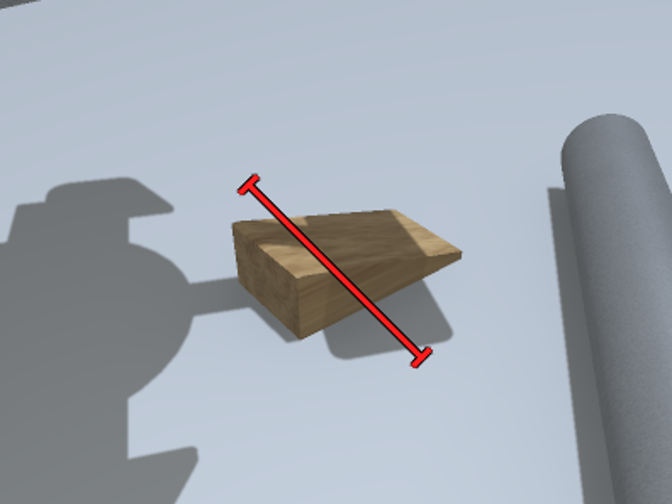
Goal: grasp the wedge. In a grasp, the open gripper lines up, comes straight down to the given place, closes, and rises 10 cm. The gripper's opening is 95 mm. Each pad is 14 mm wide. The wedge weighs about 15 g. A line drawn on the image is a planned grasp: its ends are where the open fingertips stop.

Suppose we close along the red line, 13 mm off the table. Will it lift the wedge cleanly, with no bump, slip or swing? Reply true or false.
true
